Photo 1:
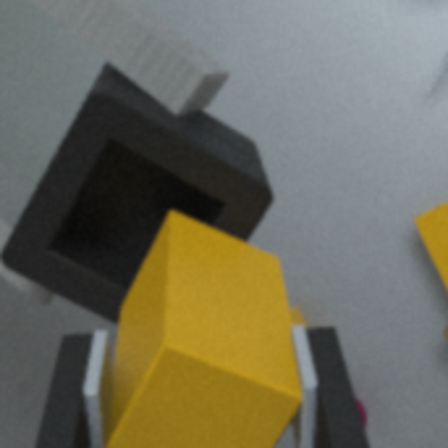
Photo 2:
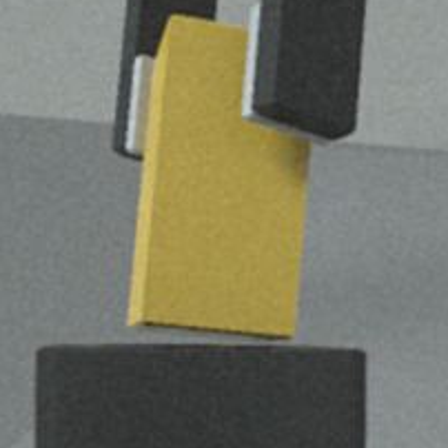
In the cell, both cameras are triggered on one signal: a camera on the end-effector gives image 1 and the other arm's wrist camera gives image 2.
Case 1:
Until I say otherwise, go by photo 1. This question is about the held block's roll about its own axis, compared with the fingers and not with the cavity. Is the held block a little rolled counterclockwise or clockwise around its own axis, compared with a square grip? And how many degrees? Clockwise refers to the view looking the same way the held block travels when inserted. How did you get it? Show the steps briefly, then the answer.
Across its tip, its midline runs from (148, 259) to (248, 301)
Square in the fingers, that would run from (143, 282) to (254, 279)
So it's rolled about 27° clockwise
So: 27 degrees clockwise
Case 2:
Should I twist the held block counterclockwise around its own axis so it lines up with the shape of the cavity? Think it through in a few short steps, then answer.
Across its tip, its midline runs from (148, 259) to (248, 301)
Matched to the cavity, that would run from (150, 255) to (246, 305)
So it's rolled about 5° counterclockwise
So: no
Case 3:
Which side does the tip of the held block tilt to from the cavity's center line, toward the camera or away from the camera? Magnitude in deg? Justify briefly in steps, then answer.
Tip at (199, 280)
30 mm back along its center line: (201, 388)
If it were straight, that would be at (204, 370)
The difference has a component of 18.7 px away from the camera
At about 6.7 px/mm, that's 18.7 / 6.7 = 2.8 mm
Its rear end leans asin(2.8 / 30) = 5° that way, so its tip points toward the camera
So: 5 degrees toward
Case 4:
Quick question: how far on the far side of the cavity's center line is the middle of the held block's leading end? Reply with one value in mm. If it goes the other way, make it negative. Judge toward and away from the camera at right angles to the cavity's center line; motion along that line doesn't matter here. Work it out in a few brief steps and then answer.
Photo 1: tip at (199, 280), cavity at (136, 228)
Photo 2: tip at (205, 334), cavity at (194, 345)
Let g be the gap along the axis, d the offset away from photo 1's camera, and s the offset to the right in photo 1
s ≈ 10.4 mm
In photo 1 it looks 7.0 mm out along the axis: 0.34 g + 0.94 d - 0.11 s = 7.0
In photo 2 it looks 1.5 mm out along the axis: 1.0 g + 0.01 d + 0.01 s = 1.5
Solving: g = 1.3 mm, d = 8.2 mm
So: 8.2
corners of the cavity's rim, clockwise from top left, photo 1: (110, 141), (224, 206), (160, 308), (48, 250)
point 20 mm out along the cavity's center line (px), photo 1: (130, 276)
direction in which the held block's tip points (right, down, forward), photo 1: [-0.07, -0.44, 0.89]
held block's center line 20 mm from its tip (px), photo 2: (218, 187)
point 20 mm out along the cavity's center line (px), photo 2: (196, 176)
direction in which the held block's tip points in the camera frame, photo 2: [-0.09, 0.99, -0.07]
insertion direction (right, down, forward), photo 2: [-0.01, 1.00, -0.02]
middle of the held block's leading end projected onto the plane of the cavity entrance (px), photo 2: (205, 344)
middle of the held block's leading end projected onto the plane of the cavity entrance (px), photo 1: (199, 277)
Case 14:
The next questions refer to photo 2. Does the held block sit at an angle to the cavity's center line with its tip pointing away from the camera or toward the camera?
toward
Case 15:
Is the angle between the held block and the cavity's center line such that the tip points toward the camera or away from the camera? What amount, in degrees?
3 degrees toward
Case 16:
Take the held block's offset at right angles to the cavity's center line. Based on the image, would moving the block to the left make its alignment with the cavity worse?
No
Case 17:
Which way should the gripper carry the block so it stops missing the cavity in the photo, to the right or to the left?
It should carry it to the left.
